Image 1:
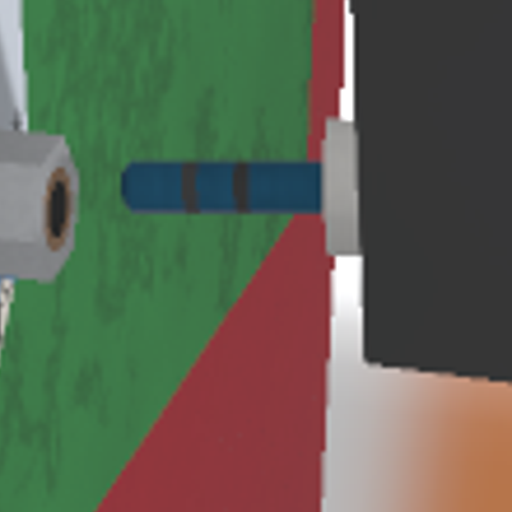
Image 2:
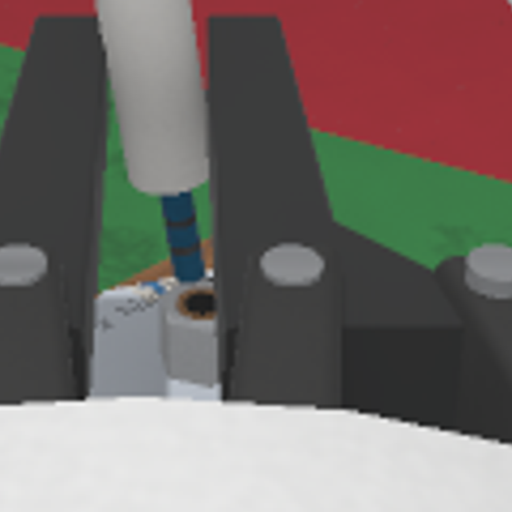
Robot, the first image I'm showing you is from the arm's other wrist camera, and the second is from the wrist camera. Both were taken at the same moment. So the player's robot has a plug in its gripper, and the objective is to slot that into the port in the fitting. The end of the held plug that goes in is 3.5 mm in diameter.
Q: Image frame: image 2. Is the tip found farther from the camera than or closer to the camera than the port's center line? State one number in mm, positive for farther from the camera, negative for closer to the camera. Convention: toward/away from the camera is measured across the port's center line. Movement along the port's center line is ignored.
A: -1.5

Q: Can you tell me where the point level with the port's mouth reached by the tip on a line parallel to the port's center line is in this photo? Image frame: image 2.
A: [190, 312]

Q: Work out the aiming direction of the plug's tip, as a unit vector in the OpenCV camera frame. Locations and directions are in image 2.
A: [0.15, 0.87, 0.47]

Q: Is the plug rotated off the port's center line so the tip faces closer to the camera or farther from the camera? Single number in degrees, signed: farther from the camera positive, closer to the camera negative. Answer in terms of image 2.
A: 0

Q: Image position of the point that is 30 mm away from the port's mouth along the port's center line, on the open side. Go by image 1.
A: [487, 256]

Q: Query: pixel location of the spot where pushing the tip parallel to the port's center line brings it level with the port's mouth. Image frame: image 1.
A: [58, 179]

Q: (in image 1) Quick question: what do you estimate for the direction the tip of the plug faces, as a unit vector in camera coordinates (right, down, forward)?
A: [-1.00, -0.01, 0.03]

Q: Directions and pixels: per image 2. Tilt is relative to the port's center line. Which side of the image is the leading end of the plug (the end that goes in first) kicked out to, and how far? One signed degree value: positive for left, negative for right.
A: -8°

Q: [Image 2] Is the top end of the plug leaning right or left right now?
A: Left

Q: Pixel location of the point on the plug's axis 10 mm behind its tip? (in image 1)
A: [269, 187]

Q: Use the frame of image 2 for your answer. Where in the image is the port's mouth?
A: [202, 303]

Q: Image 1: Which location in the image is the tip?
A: [124, 187]

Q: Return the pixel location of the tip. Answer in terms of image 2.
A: [190, 277]

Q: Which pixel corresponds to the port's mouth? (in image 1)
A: [57, 209]

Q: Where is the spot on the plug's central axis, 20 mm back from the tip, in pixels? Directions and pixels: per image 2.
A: [163, 120]
